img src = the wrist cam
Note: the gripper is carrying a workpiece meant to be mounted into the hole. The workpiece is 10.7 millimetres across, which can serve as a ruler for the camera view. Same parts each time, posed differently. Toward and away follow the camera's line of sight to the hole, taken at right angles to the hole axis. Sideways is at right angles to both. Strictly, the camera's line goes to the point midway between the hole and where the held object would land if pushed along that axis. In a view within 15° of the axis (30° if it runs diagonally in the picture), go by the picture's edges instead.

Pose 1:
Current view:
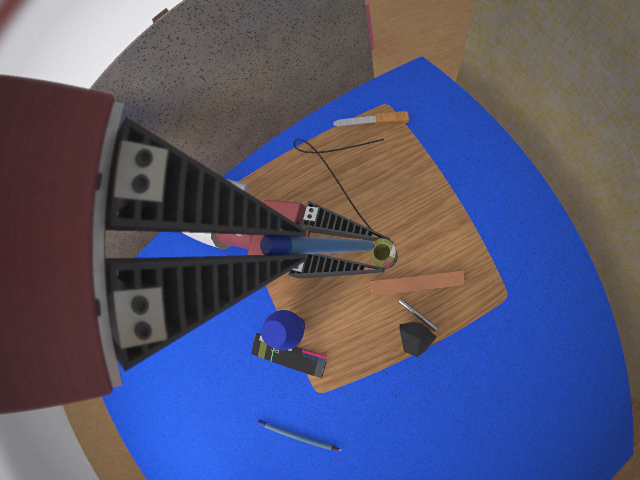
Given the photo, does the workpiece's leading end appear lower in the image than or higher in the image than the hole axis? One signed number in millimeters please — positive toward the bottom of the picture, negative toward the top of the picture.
-4

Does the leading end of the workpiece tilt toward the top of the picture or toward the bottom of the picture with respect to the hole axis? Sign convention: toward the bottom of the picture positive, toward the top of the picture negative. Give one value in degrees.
-11

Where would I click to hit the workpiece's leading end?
x=375, y=246

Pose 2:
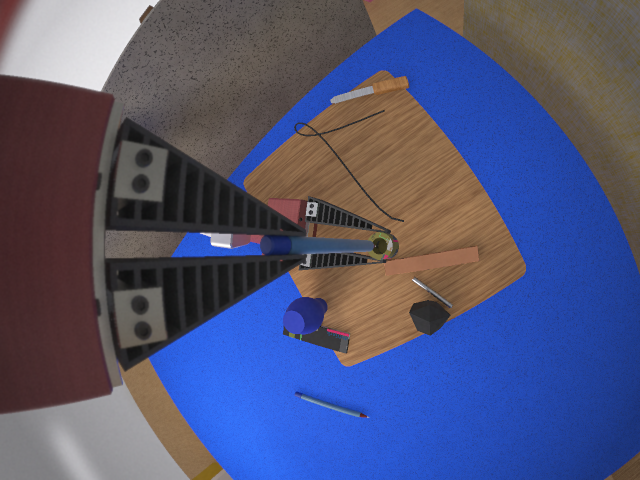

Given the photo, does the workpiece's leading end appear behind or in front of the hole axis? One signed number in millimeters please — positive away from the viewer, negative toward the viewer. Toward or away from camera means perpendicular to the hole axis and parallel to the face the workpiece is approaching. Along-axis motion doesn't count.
0

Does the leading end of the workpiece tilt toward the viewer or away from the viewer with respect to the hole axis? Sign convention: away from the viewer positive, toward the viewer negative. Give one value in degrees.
0

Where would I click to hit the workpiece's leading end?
x=375, y=246

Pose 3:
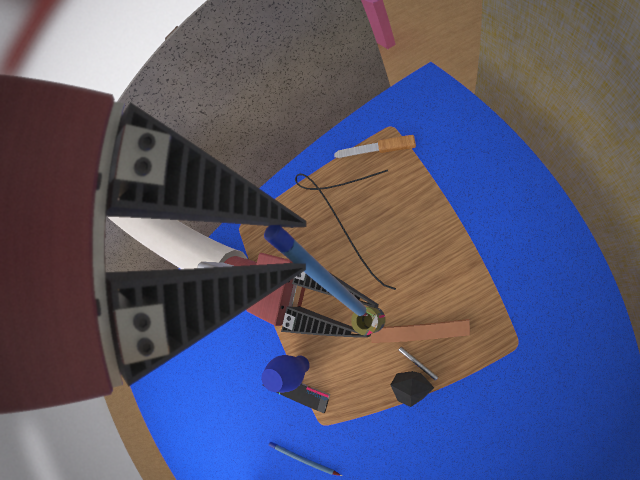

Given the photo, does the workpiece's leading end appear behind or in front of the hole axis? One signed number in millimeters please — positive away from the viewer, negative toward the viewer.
-6

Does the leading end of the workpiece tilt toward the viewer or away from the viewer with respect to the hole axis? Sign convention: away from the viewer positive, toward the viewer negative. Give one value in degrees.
6

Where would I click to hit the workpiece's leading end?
x=367, y=315

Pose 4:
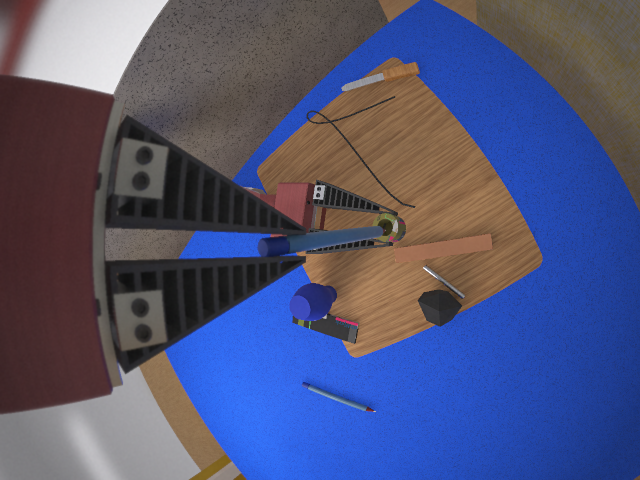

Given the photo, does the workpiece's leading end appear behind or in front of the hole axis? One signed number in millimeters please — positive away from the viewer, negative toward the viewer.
-4

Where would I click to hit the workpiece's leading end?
x=385, y=230

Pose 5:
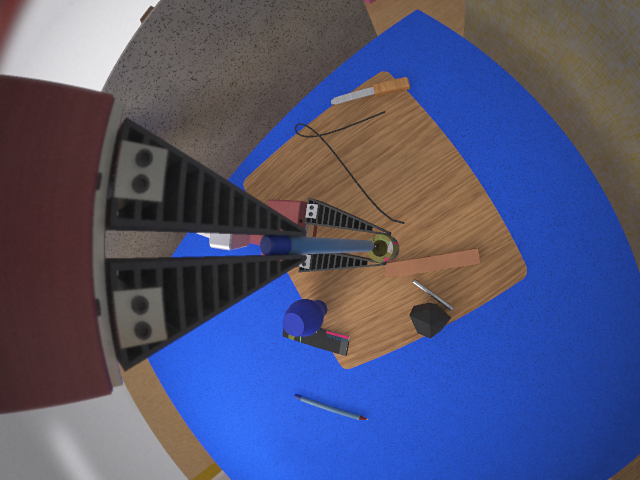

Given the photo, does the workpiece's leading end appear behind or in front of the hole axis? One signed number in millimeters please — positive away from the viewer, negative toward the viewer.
1

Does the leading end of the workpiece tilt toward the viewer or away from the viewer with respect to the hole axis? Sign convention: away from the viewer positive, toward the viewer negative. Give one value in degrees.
0

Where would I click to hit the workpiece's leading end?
x=375, y=246

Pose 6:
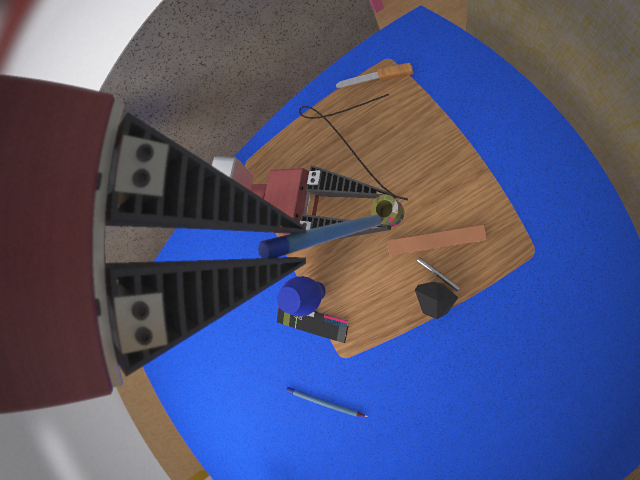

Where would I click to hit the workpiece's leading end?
x=383, y=218

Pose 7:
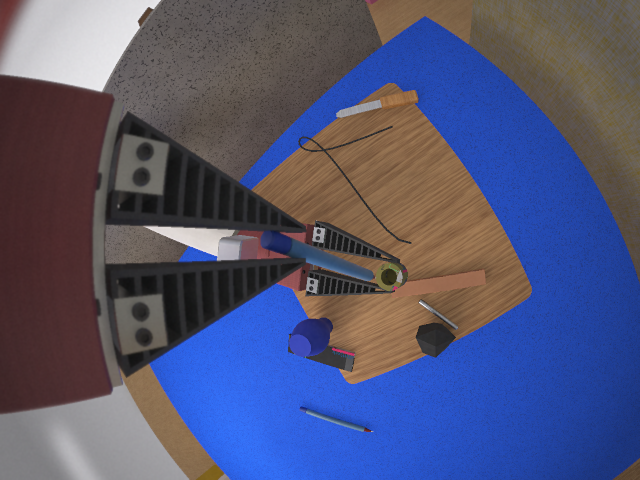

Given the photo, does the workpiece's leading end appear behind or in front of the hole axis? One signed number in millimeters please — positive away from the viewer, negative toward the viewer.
9

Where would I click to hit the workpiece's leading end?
x=375, y=277

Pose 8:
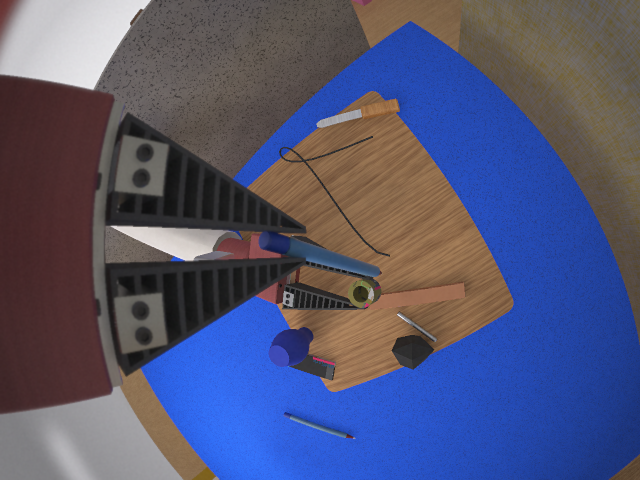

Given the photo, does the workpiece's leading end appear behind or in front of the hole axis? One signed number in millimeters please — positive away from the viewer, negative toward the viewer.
-30

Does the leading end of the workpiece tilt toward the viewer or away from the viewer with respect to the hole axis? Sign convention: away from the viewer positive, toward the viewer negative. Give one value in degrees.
-1

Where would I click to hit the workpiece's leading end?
x=382, y=273
